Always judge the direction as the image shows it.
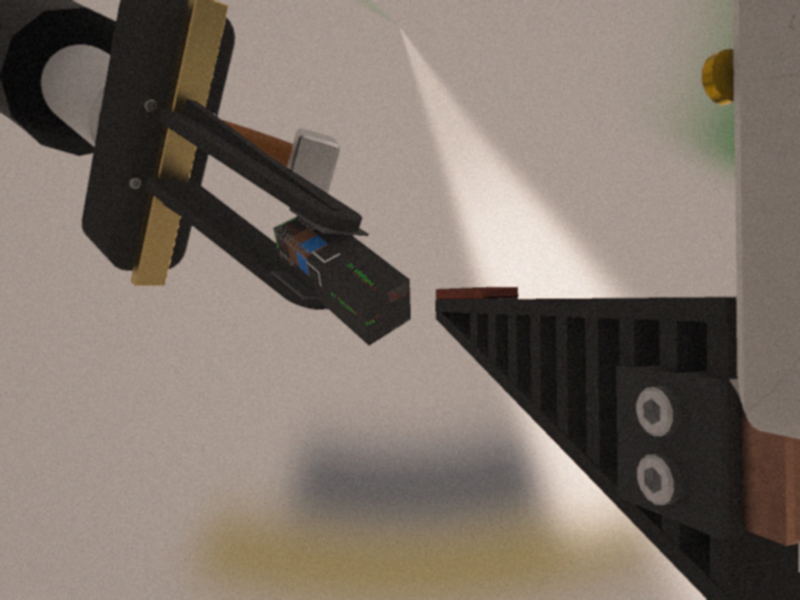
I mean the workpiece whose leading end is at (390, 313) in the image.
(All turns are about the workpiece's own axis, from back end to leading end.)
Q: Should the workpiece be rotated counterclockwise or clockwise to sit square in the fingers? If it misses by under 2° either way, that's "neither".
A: Clockwise
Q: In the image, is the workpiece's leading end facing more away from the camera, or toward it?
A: Toward
